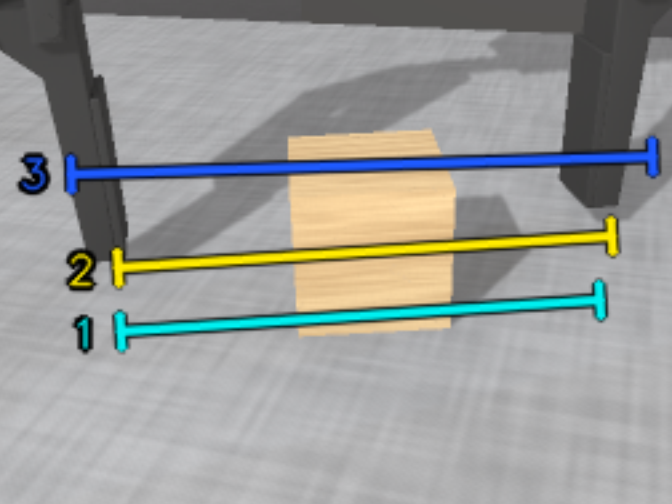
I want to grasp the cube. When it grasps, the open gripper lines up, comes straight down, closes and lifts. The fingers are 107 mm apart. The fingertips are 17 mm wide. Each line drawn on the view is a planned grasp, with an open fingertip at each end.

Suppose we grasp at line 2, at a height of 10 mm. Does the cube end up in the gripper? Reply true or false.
true
